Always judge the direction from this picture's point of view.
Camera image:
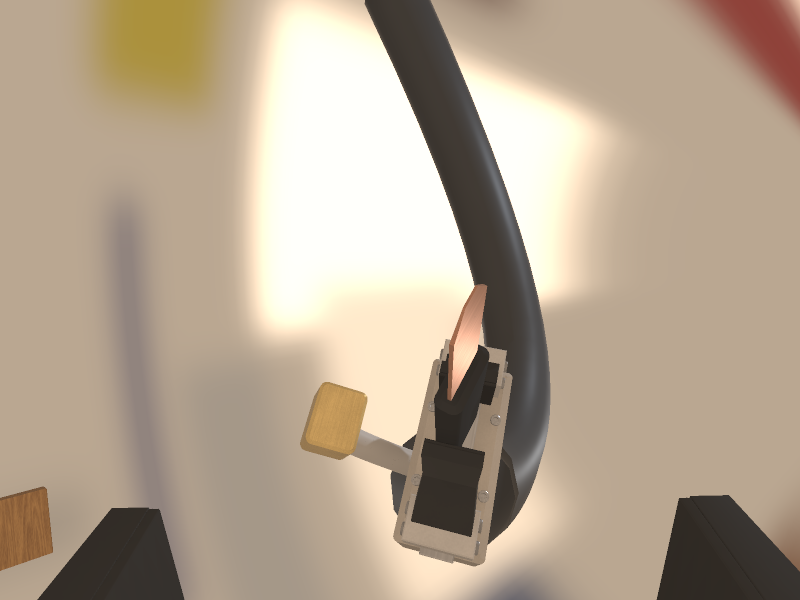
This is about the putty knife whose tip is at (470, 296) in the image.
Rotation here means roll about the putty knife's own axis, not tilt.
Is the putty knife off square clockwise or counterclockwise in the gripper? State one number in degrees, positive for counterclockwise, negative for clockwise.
-15

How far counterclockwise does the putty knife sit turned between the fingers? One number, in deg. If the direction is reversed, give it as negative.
-15
